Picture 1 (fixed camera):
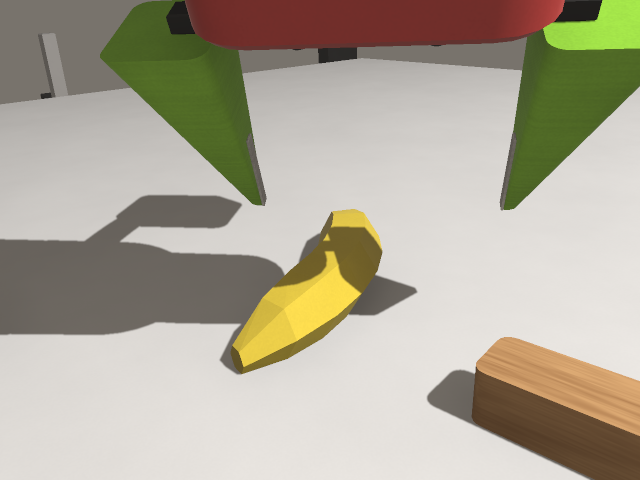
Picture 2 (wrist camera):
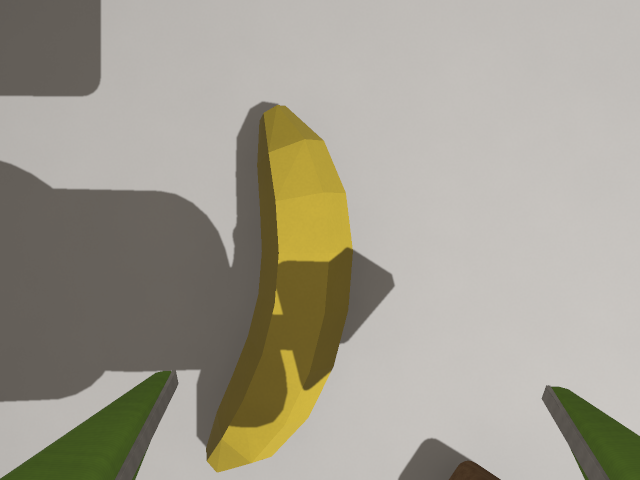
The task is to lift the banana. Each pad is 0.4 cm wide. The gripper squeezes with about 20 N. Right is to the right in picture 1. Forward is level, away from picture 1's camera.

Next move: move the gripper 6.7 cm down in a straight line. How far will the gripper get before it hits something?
About 4.6 cm
